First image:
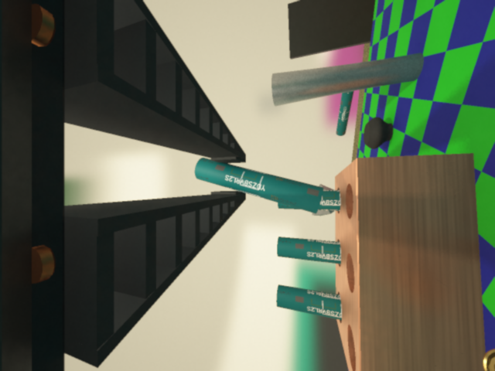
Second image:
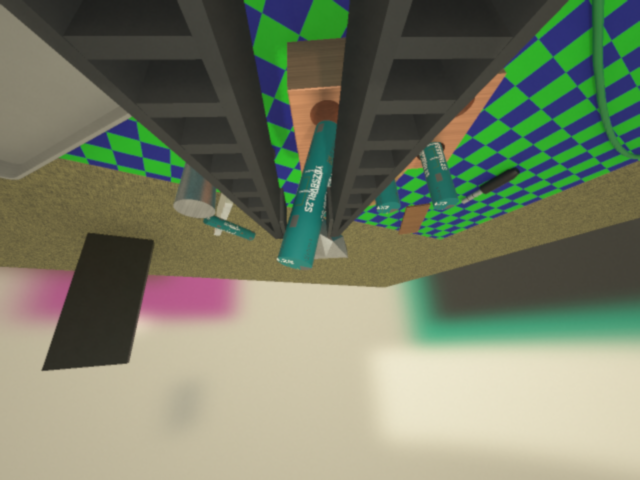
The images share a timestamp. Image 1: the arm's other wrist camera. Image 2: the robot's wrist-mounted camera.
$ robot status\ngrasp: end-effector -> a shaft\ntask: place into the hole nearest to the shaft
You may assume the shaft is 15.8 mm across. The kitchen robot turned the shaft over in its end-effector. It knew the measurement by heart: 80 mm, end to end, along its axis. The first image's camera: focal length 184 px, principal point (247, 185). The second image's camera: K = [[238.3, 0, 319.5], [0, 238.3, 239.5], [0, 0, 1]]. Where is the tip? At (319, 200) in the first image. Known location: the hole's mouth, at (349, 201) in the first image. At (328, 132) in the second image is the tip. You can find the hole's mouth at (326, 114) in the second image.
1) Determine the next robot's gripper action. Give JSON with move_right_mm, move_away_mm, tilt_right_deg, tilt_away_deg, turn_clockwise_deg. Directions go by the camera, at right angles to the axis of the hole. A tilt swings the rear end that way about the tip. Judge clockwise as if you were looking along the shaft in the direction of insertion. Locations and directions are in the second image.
{"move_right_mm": -0.3, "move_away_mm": 1.6, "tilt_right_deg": 15, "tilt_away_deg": 3, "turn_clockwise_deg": 0}
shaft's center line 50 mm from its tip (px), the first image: (240, 179)
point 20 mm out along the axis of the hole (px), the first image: (311, 200)
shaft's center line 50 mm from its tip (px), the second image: (309, 206)
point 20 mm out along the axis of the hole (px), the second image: (328, 140)
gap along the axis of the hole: 15.5 mm
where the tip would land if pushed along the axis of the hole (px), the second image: (326, 112)
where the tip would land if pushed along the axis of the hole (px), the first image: (349, 201)
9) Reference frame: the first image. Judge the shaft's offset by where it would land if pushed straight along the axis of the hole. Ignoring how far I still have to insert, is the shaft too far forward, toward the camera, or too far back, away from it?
It's too far forward.
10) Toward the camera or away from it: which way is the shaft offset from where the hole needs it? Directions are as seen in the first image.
Toward
